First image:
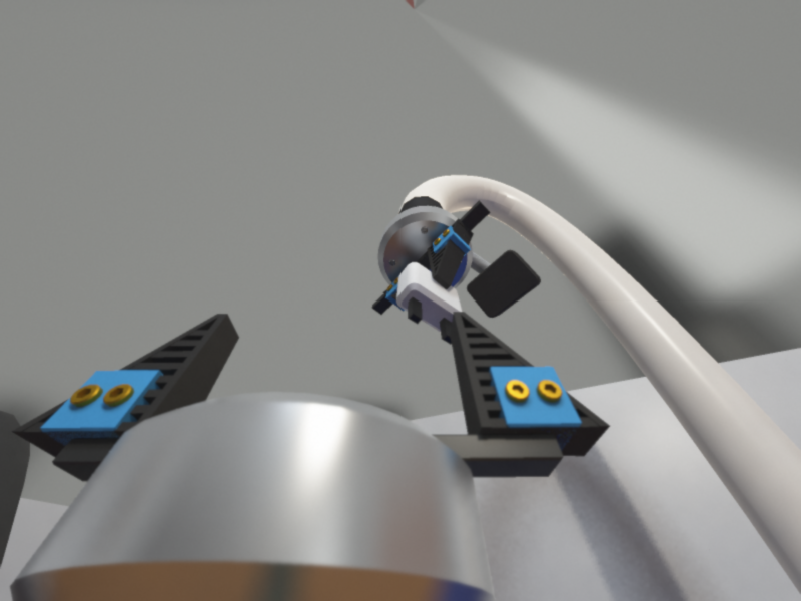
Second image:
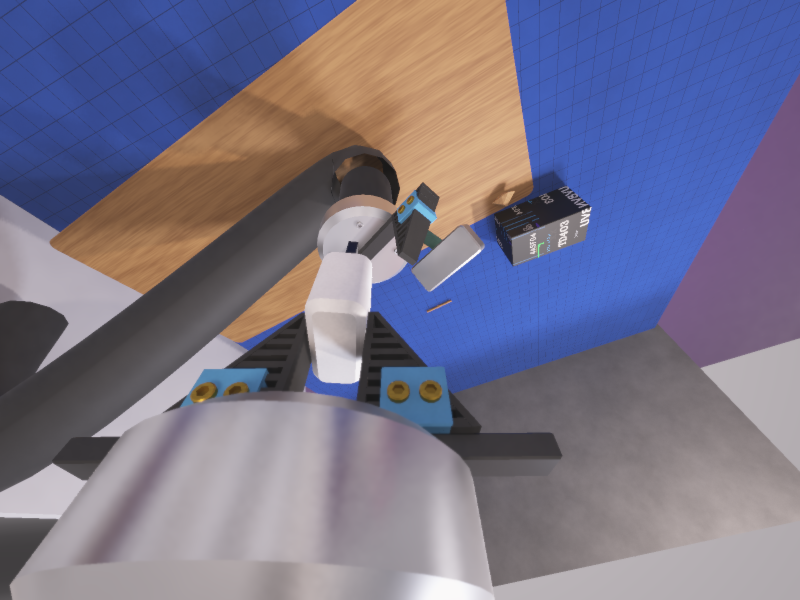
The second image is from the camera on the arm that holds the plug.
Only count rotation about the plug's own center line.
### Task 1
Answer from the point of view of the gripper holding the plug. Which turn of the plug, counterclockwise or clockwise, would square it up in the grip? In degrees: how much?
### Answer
Counterclockwise, 6°
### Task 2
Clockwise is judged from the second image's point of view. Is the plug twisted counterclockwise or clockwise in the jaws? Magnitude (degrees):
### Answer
Clockwise, 6°
